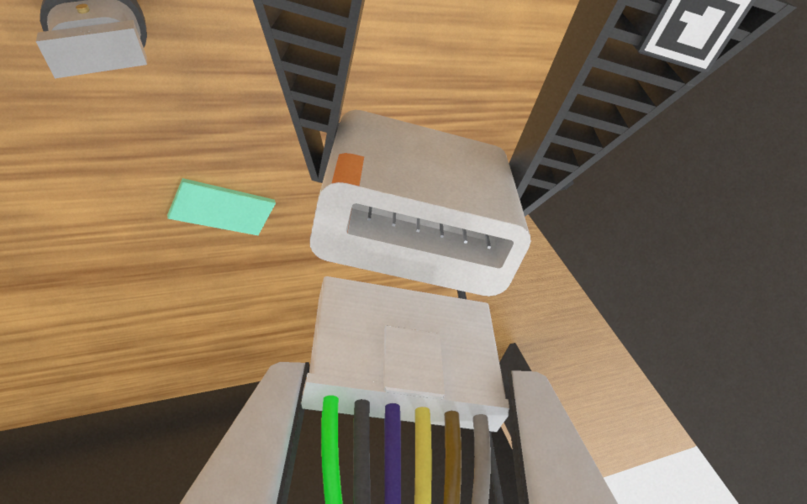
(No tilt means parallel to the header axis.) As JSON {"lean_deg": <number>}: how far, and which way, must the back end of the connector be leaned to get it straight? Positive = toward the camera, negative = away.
{"lean_deg": 5.4}

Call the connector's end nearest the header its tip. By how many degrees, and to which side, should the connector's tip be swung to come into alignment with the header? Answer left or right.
2.1 degrees, right

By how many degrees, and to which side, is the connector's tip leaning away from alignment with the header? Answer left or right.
2.1 degrees, left

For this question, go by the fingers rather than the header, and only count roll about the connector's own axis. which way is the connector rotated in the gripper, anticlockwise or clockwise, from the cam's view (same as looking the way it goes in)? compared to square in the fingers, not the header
clockwise

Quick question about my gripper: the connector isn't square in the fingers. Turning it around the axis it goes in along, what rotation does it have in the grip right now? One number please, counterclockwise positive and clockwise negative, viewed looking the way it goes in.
-13.7°

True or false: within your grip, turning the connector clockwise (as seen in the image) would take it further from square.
True

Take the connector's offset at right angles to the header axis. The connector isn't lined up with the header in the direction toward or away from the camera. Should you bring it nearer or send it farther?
Nearer

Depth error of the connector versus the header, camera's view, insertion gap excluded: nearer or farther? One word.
farther

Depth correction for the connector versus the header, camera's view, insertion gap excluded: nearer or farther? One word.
nearer

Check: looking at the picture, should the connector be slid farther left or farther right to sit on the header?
Farther right

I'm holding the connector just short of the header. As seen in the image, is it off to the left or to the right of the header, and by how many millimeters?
To the left, 6 mm

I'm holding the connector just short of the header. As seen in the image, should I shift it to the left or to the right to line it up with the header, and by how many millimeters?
To the right, 6 mm
